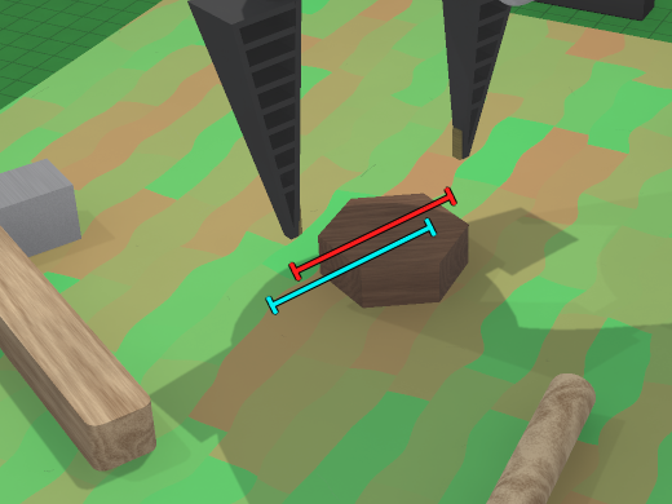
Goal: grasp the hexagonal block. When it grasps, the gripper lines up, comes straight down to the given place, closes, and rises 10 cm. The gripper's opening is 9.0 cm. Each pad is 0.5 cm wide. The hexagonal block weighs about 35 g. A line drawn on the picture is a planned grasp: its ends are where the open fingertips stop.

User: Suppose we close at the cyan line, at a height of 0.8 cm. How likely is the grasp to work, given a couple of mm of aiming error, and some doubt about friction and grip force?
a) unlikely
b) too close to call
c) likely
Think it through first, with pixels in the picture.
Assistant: Open fingertips: [272, 305] and [430, 227]
Way in: a finger hits the hexagonal block at [427, 203].
Answer: a
